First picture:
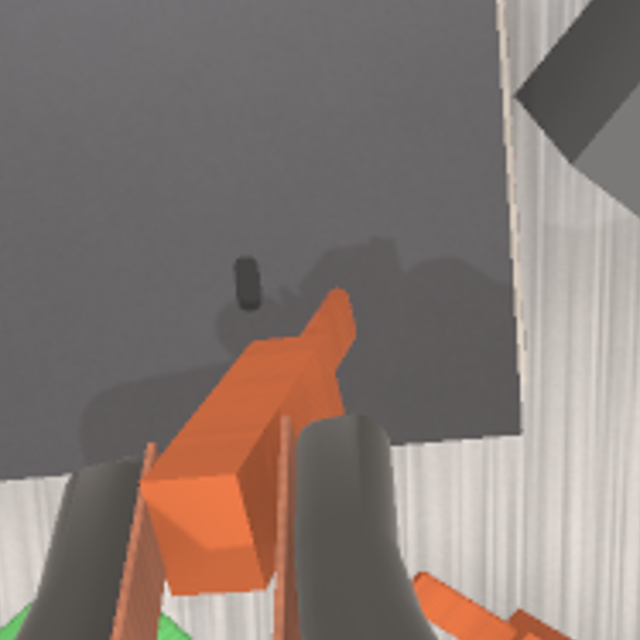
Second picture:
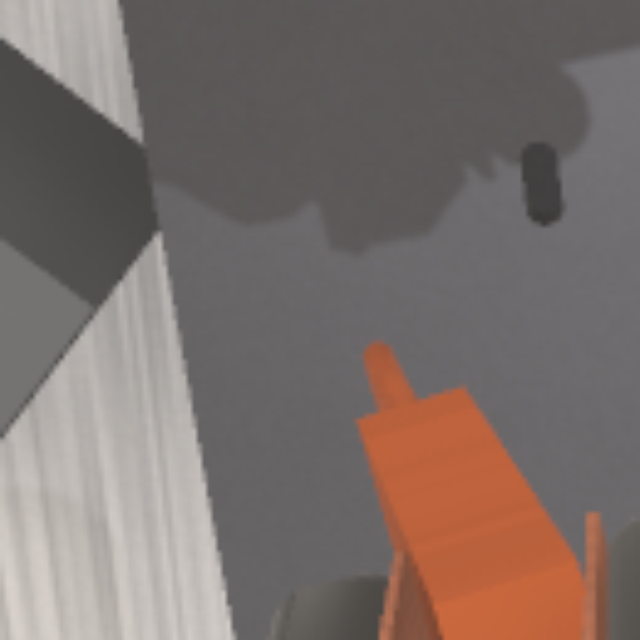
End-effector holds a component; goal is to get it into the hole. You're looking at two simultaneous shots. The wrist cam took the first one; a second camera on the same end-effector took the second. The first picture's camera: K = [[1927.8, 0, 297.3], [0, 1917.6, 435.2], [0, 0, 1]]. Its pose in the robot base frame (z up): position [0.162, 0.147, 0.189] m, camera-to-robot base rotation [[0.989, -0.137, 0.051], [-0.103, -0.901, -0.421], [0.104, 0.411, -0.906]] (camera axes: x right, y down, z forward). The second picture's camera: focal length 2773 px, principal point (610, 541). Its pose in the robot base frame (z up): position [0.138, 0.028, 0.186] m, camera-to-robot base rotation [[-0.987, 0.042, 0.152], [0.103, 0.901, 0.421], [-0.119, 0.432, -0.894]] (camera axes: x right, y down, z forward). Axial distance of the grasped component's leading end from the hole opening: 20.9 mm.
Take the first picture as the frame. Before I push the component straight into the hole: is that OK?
No. Swing the component's rear end 14 degrees right, pivoting on its tip. Twist it 7 degrees clockwise, as seen from its rear end. Move the component 8.7 mm left and 5.5 mm farther from the camera. Then push it straight in.
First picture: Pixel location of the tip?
(343, 313)
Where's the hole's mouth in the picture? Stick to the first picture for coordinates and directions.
(247, 284)
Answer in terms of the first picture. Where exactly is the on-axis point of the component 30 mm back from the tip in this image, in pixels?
(244, 471)
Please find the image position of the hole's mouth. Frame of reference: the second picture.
(541, 184)
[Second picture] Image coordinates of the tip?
(383, 377)
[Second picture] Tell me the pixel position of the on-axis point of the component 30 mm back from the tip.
(485, 580)
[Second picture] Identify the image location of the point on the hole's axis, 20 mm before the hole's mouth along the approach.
(531, 288)
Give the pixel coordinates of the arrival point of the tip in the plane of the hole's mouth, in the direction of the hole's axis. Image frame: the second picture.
(409, 260)
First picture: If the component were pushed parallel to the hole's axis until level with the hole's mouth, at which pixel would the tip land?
(340, 232)
